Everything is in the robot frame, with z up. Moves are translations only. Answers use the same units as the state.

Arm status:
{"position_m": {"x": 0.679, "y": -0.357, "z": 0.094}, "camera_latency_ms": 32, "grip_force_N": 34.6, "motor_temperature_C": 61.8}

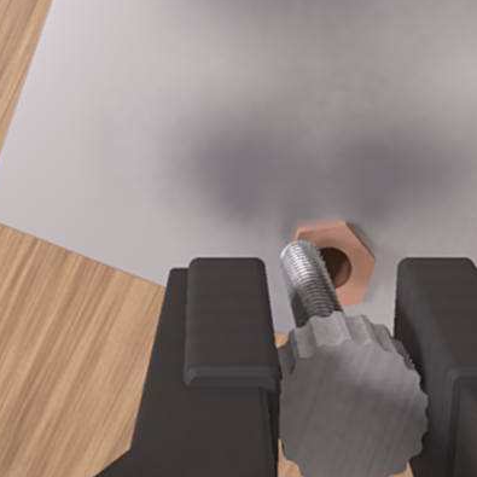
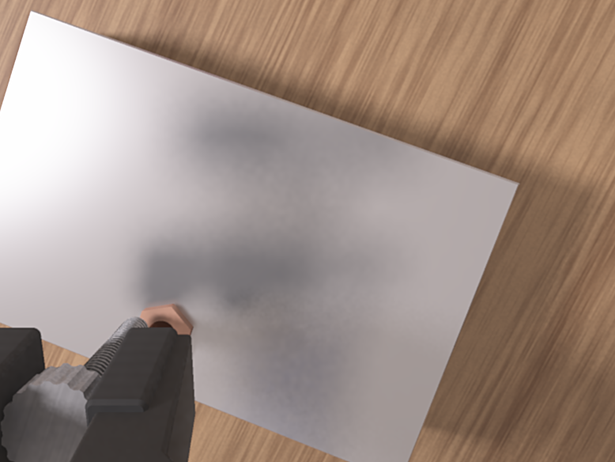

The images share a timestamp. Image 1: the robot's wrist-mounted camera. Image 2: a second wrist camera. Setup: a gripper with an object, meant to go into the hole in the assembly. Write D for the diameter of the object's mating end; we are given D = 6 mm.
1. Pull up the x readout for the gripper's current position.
0.679 m
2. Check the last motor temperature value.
61.8 C
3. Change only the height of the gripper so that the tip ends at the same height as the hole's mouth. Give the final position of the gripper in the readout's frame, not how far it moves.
{"x": 0.679, "y": -0.357, "z": 0.090}
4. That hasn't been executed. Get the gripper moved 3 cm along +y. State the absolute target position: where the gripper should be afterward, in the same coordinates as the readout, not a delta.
{"x": 0.679, "y": -0.327, "z": 0.094}
